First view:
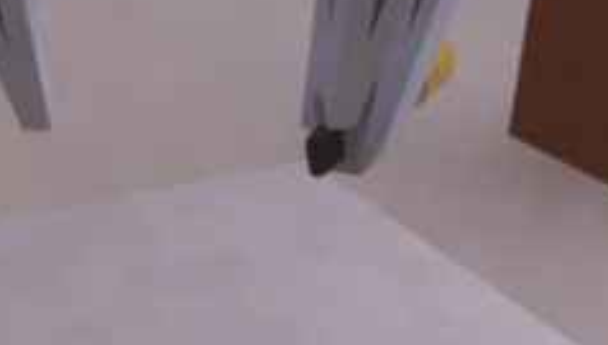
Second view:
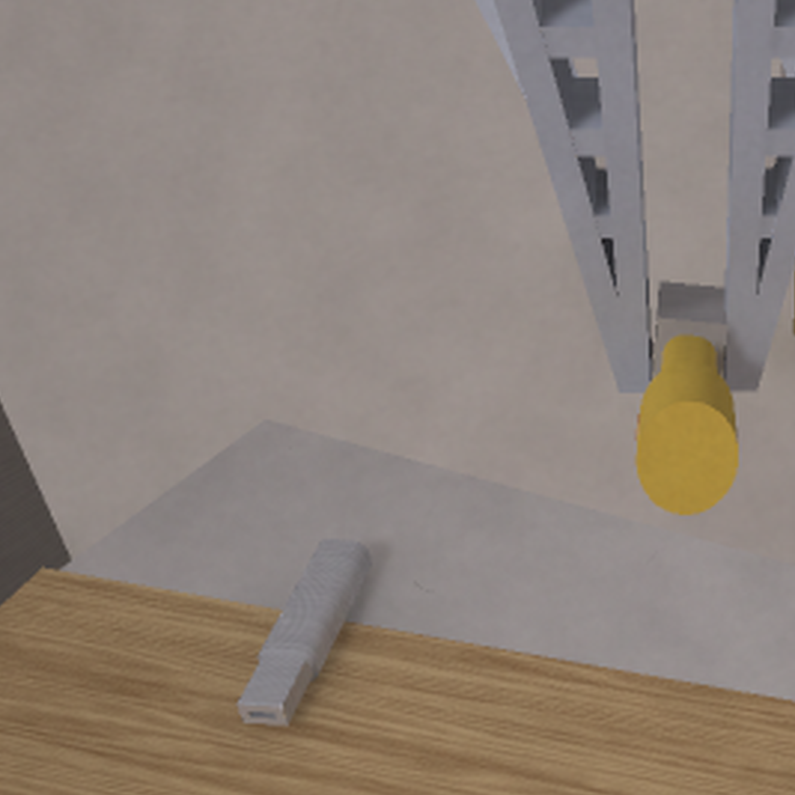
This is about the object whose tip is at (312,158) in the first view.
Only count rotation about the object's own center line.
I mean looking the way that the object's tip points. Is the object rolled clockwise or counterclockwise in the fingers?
clockwise
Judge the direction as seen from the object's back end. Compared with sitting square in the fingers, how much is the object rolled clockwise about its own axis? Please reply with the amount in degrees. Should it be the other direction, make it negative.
6
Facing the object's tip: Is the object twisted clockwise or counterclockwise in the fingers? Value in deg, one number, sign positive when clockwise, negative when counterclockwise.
-6
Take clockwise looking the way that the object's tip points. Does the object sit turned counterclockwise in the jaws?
no
